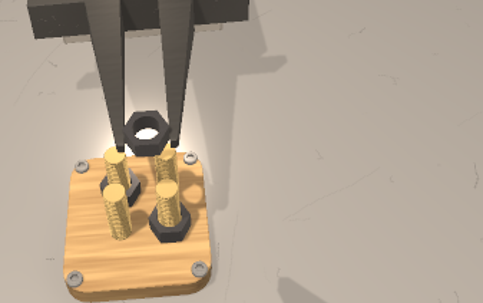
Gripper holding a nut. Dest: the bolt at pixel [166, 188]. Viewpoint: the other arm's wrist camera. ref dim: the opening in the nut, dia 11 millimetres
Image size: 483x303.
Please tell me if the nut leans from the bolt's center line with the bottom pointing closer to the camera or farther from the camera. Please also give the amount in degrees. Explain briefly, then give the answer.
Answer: If it were straight, the nut would be seen about 40° from end-on
It's seen about 34° from end-on
Its upper end leans 40 - 34 = 6° closer to the camera, so its bottom points farther from the camera
So: Farther, 6°
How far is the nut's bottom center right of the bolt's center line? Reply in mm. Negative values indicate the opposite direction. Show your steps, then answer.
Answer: Bottom at [147, 139], bolt at [166, 188]
Gap along the axis ≈ 24.5 mm
Pushed straight on, it lands at [152, 177]
Its miss has a component of 13.4 px left
Scale that way ≈ 2.39 px/mm
Offset = 13.4 / 2.39 = 5.6 mm
So: -5.6
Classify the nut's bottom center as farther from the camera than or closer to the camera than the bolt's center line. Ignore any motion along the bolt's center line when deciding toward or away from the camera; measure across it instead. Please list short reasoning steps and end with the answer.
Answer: Bottom at [147, 139], bolt at [166, 188]
Gap along the axis ≈ 24.5 mm
Pushed straight on, it lands at [152, 177]
Its miss has a component of 12.6 px farther from the camera
Scale that way ≈ 1.98 px/mm
Offset = 12.6 / 1.98 = 6.4 mm
So: Farther
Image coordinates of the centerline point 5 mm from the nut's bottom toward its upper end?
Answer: [146, 132]
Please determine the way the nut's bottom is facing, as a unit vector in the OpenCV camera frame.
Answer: [0.03, 0.69, 0.73]
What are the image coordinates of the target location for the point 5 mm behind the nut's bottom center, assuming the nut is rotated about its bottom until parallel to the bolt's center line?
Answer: [146, 131]
